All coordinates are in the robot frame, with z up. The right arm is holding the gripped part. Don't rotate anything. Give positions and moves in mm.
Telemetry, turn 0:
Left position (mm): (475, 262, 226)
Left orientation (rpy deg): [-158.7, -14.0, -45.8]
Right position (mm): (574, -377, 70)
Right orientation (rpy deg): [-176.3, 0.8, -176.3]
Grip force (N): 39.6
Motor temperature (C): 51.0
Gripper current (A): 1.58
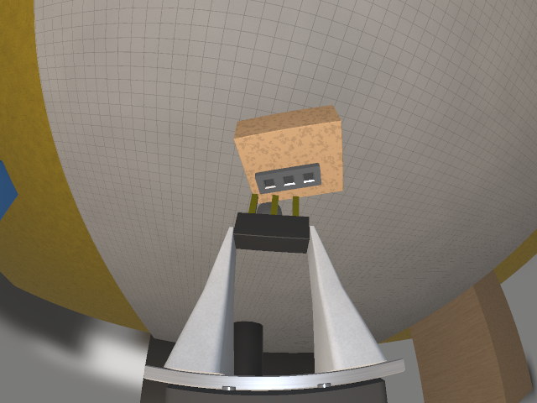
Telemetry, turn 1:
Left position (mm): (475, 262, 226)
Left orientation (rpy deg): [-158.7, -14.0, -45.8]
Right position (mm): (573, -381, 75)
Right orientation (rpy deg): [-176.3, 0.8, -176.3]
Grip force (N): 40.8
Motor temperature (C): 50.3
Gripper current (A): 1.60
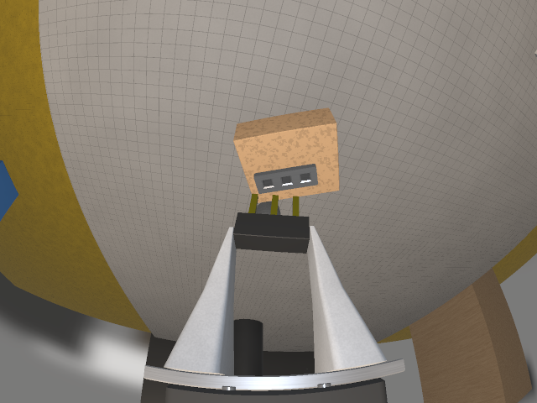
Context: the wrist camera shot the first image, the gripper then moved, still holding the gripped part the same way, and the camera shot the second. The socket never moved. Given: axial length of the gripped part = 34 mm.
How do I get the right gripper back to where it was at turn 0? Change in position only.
(1, 4, -5)

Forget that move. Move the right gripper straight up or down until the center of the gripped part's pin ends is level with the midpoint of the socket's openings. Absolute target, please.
(573, -381, 61)
